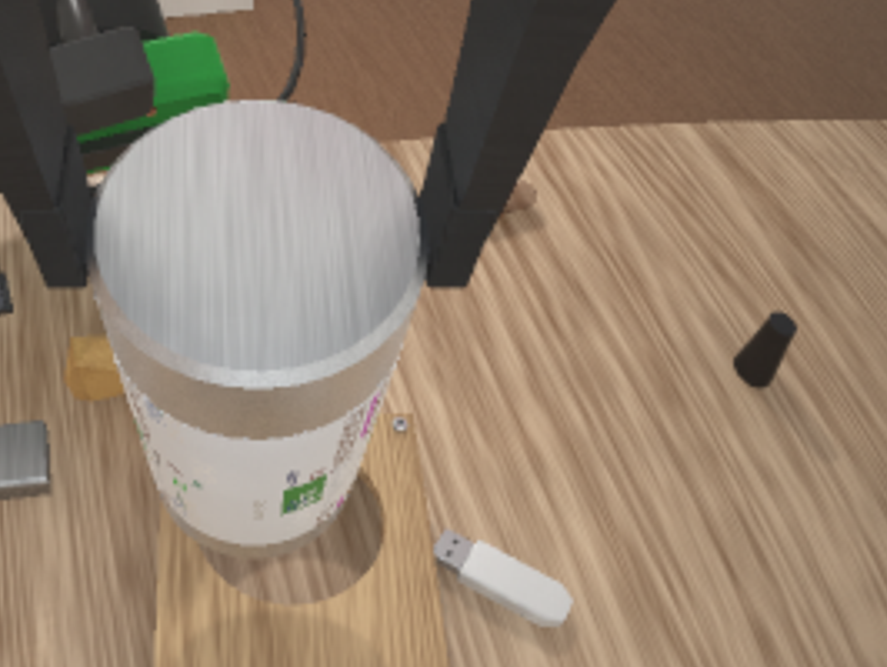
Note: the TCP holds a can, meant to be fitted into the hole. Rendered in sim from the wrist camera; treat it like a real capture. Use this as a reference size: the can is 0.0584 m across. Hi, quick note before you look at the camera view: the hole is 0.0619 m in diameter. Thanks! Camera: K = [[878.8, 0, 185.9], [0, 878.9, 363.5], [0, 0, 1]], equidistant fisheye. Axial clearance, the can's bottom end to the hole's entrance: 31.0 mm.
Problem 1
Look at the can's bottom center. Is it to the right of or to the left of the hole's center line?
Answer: left

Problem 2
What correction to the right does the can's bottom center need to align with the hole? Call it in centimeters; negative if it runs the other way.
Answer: 1.27

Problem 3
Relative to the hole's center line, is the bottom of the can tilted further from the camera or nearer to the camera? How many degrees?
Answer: 14 degrees further

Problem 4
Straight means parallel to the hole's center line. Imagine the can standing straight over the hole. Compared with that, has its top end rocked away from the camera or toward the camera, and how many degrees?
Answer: Toward the camera, 14 degrees.
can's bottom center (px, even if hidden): (254, 462)
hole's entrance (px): (290, 516)
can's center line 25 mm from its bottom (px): (254, 432)
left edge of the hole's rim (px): (195, 507)
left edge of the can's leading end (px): (162, 453)
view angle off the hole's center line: 29 degrees
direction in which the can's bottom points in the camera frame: [0.07, 0.42, 0.90]
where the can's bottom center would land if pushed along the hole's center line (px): (250, 514)
